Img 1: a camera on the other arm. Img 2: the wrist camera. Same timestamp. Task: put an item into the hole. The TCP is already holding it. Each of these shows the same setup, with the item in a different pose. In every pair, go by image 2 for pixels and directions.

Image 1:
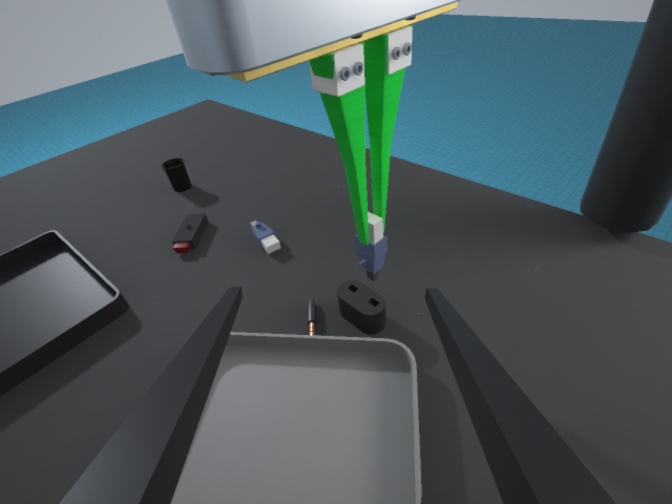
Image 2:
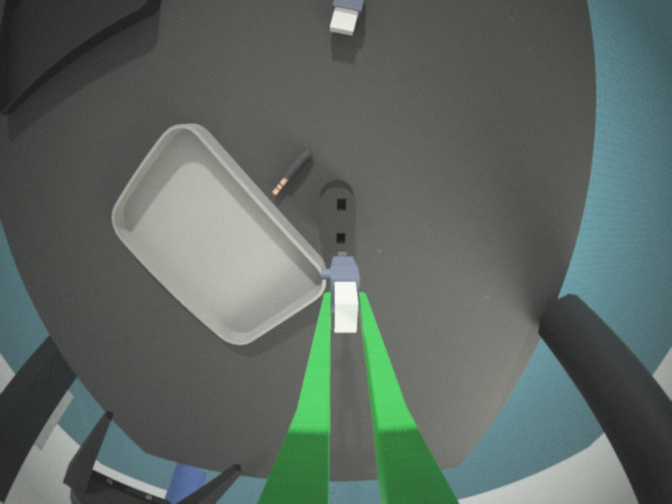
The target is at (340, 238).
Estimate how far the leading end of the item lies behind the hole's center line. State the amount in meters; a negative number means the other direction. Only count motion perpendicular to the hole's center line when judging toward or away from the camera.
0.0000
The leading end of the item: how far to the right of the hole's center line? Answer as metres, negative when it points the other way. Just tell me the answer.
0.0000
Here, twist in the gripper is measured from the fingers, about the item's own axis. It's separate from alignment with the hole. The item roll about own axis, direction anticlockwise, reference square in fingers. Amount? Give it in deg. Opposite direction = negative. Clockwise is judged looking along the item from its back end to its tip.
0.0

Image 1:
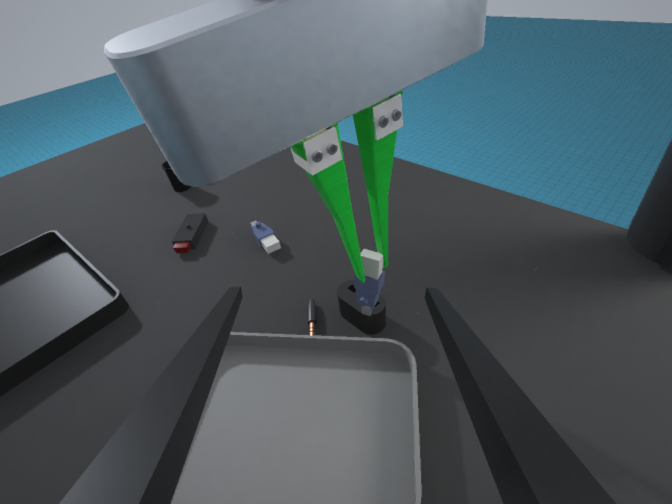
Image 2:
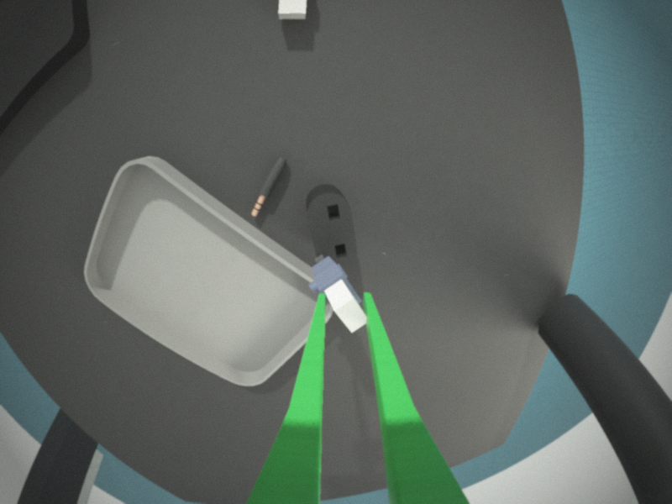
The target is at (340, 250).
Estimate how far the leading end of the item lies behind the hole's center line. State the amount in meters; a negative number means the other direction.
0.0027
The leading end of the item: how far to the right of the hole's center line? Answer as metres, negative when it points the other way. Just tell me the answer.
-0.0116
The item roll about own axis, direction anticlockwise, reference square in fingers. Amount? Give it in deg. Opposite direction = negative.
31.4
